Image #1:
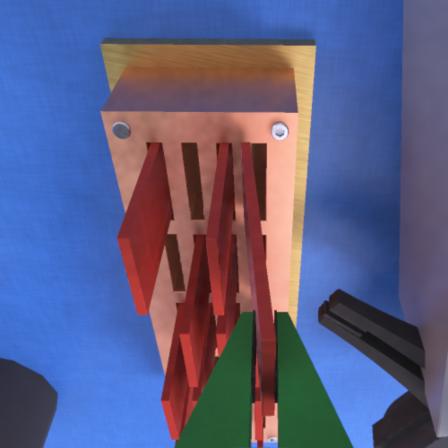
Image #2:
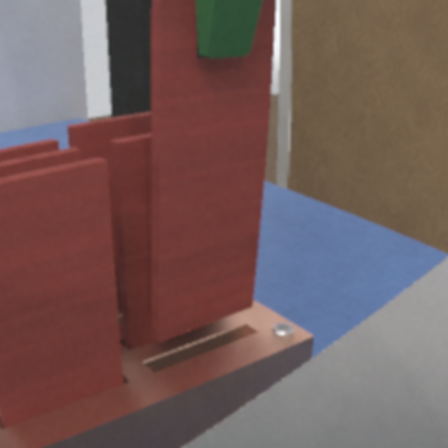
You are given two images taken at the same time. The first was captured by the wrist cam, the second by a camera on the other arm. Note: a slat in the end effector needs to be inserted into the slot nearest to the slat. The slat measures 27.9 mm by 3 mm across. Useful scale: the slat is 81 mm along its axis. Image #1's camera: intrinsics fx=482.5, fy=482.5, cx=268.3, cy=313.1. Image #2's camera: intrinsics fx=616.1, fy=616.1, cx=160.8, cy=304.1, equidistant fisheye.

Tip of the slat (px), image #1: [246, 181]
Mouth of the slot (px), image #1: [259, 184]
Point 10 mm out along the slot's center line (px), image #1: [258, 200]
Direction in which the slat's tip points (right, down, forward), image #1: [-0.09, -0.72, 0.69]
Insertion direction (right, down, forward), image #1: [0.00, -0.72, 0.70]
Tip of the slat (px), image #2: [204, 321]
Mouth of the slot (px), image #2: [202, 346]
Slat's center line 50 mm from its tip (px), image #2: [214, 117]
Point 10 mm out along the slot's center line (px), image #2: [202, 309]
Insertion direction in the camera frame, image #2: [0.03, 0.88, 0.47]
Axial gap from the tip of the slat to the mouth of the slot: 3.7 mm
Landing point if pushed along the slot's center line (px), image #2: [204, 335]
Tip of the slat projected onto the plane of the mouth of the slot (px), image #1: [247, 175]

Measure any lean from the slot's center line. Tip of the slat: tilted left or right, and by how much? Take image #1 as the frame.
Left by 5°

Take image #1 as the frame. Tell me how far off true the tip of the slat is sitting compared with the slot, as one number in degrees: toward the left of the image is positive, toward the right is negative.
5°

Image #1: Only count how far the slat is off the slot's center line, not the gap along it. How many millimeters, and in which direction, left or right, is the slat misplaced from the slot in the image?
4.2 mm, left

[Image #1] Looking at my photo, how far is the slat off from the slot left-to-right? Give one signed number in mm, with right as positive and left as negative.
-4.2 mm

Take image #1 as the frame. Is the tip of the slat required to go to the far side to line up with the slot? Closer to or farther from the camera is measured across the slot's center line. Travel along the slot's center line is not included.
Yes

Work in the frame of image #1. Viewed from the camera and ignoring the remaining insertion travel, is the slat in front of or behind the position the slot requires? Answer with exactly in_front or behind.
in_front

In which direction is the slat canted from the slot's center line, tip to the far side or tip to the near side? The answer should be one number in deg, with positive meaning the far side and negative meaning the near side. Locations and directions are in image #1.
0

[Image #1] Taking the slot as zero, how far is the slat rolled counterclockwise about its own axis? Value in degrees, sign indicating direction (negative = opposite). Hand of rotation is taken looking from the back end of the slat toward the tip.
0
